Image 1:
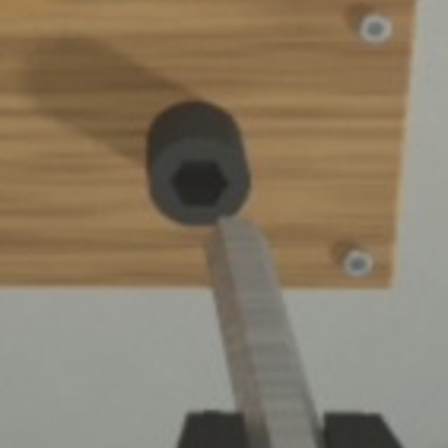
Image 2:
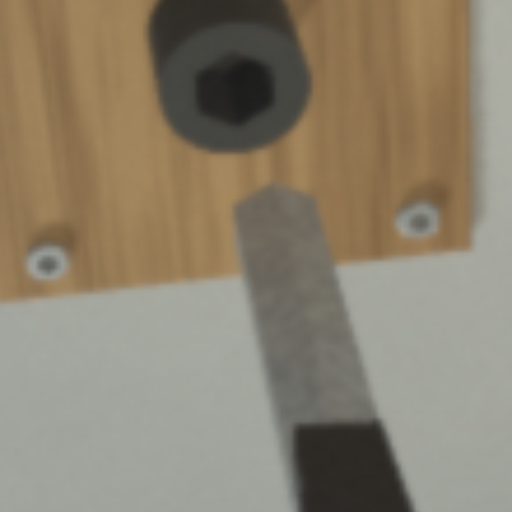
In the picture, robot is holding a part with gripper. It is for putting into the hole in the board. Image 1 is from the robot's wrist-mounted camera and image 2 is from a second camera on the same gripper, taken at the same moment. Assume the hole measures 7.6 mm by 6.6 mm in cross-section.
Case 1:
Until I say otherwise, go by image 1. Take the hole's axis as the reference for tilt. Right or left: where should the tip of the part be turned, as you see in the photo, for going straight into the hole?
right
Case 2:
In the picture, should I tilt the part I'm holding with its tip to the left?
No
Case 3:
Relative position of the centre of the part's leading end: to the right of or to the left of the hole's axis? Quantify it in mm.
right, 3 mm
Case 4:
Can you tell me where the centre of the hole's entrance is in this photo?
(199, 183)
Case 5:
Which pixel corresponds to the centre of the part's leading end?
(233, 239)
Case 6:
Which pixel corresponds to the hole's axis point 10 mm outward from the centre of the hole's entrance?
(205, 230)
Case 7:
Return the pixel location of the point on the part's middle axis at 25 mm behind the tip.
(274, 404)
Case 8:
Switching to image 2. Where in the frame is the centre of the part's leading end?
(273, 215)
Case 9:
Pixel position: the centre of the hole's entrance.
(235, 89)
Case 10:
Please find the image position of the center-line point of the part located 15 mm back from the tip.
(310, 363)
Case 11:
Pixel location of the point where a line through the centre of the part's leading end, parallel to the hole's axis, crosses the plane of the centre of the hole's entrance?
(247, 118)
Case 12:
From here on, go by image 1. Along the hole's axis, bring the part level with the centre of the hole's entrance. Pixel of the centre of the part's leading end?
(223, 177)
